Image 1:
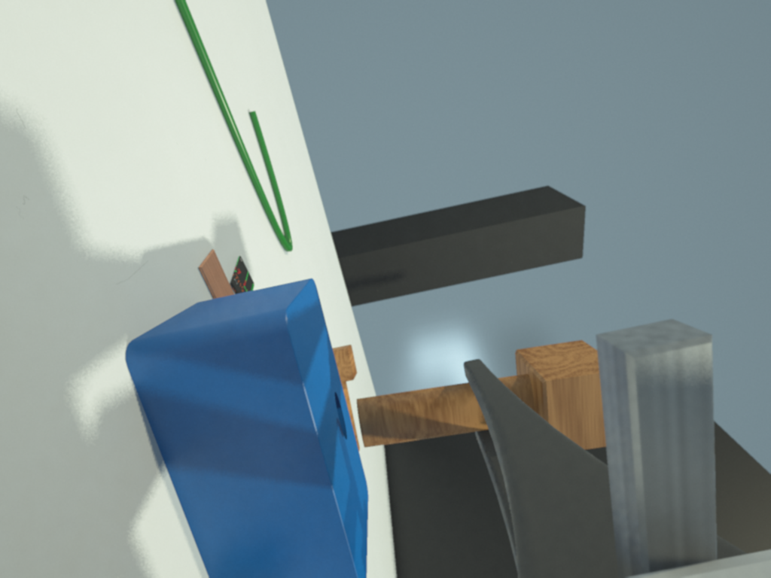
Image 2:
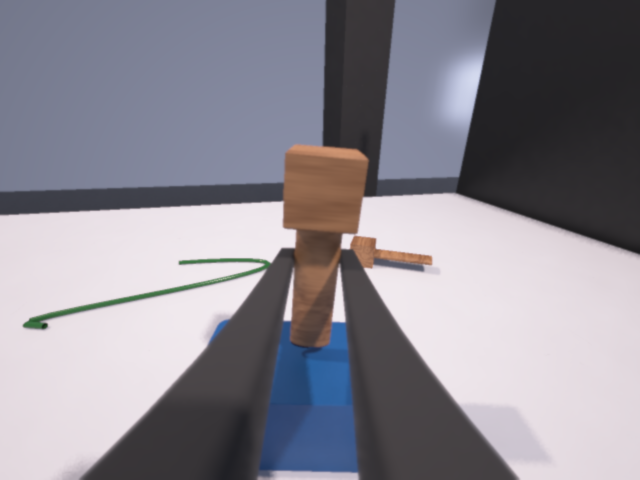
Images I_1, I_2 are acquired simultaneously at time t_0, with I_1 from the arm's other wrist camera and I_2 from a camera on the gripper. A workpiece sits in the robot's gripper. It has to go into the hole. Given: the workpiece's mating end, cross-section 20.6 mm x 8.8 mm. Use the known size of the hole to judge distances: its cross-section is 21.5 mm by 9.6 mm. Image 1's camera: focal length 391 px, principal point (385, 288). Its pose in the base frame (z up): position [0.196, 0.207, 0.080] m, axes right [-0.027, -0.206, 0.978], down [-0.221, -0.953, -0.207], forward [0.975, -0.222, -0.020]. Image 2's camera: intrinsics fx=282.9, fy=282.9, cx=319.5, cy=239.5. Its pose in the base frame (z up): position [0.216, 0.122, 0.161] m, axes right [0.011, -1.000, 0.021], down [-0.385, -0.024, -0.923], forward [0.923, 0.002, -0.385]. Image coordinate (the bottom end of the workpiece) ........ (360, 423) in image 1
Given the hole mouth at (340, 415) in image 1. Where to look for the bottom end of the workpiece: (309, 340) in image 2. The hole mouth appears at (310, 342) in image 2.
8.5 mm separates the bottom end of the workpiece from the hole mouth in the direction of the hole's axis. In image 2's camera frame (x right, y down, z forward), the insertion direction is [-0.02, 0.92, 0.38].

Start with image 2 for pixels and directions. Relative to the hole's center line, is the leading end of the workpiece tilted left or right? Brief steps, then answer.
Leading end at (309, 340)
50 mm back along its center line: (317, 253)
If it were straight, that would be at (310, 253)
The difference has a component of 6.8 px right
At about 2.22 px/mm, that's 6.8 / 2.22 = 3.1 mm
Its tail end leans asin(3.1 / 50) = 4° that way, so its leading end points left
So: Left
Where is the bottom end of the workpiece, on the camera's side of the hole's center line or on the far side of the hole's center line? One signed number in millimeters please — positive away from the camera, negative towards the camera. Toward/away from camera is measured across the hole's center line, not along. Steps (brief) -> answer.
Image 2: leading end at (309, 340), hole at (310, 342)
Image 1: leading end at (360, 423), hole at (340, 415)
Let g be the gap along the axis, d the offset away from image 2's camera, and s the offset to the right in image 2
s ≈ -0.2 mm
In image 2 it looks 0.7 mm out along the axis: 0.74 g + 0.68 d = 0.7
In image 1 it looks 7.0 mm out along the axis: 0.98 g + 0.16 d + 0.1 s = 7.0
Solving: g = 8.5 mm, d = -8.2 mm
So: -8.2
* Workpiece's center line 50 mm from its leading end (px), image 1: (489, 404)
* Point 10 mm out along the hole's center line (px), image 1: (364, 411)
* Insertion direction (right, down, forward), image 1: [-0.98, 0.21, 0.02]
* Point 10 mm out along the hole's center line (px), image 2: (310, 327)
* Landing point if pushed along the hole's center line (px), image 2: (309, 353)
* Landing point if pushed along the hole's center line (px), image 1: (339, 427)
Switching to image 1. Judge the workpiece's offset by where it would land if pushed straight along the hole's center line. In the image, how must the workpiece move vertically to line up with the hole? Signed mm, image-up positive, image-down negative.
+4.3 mm
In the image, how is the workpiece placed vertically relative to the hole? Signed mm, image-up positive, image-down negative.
-4.3 mm
